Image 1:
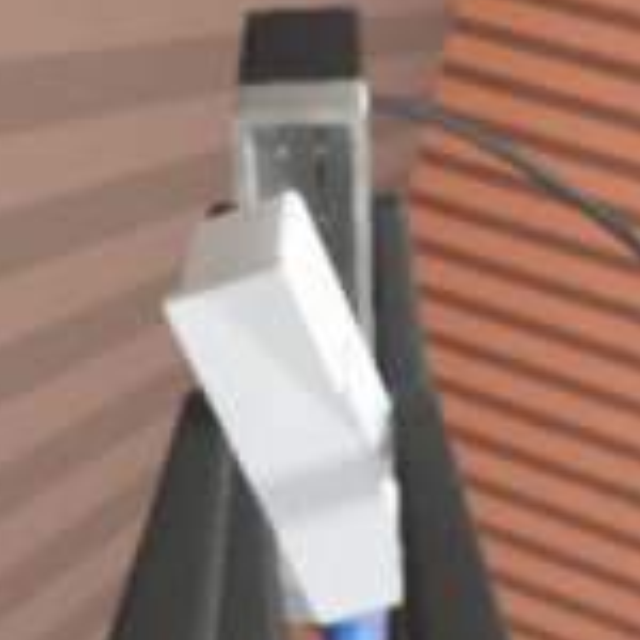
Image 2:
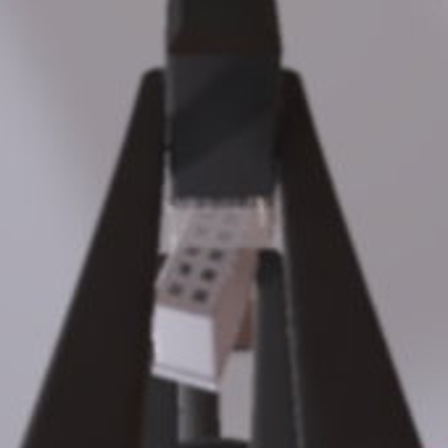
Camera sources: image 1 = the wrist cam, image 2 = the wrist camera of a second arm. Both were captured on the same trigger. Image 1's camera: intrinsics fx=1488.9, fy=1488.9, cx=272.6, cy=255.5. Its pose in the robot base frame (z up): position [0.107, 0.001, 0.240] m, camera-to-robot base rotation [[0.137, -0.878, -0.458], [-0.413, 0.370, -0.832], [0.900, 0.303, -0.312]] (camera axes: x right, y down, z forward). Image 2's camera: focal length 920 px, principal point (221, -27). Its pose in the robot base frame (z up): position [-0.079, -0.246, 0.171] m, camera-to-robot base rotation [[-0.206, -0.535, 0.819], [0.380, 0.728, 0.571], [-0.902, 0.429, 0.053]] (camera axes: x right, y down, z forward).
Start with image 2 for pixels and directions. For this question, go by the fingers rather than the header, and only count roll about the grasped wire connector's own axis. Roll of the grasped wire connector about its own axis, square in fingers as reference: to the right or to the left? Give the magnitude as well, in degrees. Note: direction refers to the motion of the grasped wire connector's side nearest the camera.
22 deg left

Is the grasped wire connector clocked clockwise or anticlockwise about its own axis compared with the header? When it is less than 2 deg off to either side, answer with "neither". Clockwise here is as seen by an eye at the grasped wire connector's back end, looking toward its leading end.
anticlockwise

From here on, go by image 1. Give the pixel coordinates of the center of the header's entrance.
(306, 275)

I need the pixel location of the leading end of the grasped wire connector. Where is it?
(311, 356)

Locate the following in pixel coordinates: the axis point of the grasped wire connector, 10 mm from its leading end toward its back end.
(307, 410)

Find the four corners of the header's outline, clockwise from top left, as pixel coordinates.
(246, 126), (352, 122), (360, 411), (264, 414)

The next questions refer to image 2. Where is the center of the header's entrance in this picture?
(220, 148)

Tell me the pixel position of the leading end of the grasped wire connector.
(216, 224)

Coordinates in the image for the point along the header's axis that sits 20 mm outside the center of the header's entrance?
(220, 232)

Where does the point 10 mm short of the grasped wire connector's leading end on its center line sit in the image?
(218, 262)

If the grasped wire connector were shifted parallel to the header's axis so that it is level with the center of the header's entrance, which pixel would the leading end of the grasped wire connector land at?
(216, 147)

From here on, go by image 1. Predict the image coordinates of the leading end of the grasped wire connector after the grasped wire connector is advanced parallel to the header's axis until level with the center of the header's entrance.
(312, 274)

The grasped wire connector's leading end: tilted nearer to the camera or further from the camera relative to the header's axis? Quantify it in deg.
0 deg

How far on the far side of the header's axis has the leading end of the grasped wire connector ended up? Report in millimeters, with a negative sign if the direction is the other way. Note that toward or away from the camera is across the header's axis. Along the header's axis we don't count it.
-0.2
